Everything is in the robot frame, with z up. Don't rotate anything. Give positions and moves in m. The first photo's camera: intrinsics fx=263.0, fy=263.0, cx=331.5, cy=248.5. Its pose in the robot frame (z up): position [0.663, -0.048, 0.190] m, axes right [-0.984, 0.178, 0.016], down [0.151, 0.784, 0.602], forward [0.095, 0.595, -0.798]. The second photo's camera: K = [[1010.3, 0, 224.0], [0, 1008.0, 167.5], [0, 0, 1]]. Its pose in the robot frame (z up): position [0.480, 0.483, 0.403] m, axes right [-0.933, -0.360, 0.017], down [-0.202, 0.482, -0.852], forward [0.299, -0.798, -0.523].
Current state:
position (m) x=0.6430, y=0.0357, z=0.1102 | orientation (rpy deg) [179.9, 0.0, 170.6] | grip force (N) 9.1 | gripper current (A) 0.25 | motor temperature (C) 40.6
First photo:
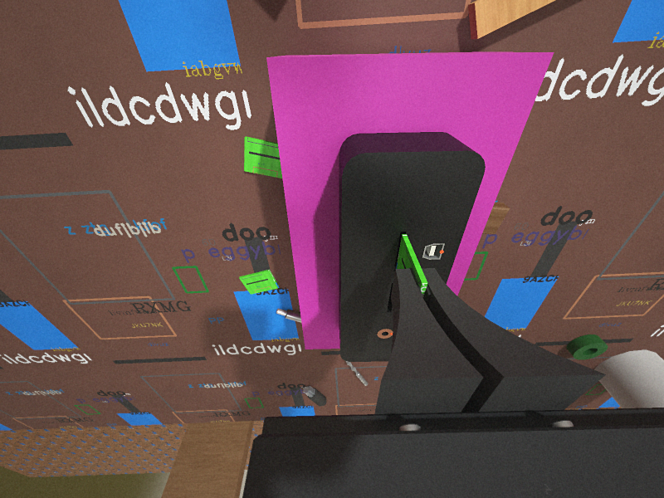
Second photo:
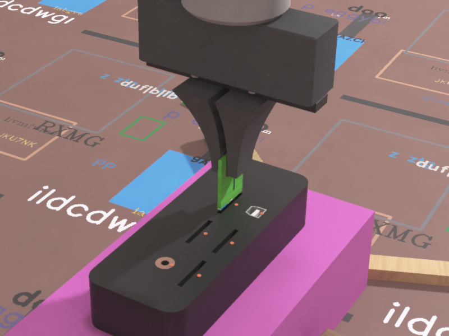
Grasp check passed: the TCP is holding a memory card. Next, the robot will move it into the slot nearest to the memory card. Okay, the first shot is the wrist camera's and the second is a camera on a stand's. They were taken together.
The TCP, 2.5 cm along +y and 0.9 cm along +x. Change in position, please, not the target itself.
x=0.0090, y=0.0250, z=0.0000
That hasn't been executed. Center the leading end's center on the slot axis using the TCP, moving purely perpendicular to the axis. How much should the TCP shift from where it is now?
x=0.0000, y=0.0000, z=0.0000
